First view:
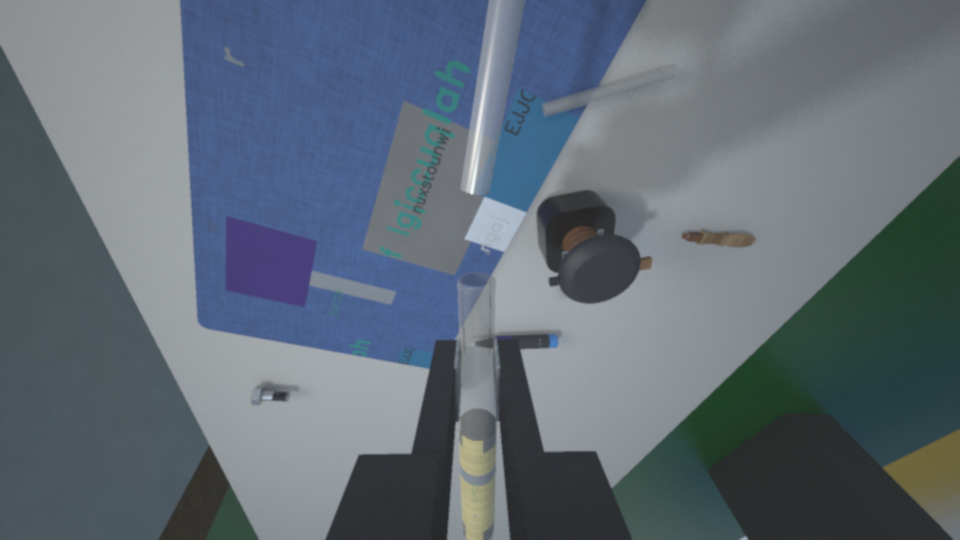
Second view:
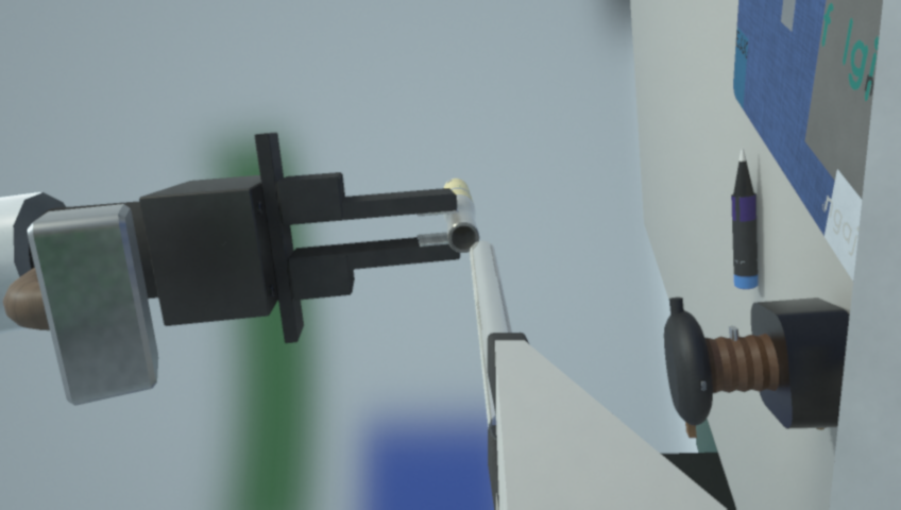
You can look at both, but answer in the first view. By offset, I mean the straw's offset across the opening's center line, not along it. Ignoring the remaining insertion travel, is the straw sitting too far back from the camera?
Yes.
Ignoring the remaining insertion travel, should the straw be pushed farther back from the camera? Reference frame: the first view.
No.
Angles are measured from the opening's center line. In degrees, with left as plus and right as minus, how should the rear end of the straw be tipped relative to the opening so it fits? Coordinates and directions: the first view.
+10°
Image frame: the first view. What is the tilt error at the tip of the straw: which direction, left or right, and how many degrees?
Left, 10°
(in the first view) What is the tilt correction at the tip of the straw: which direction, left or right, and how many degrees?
Right, 10°
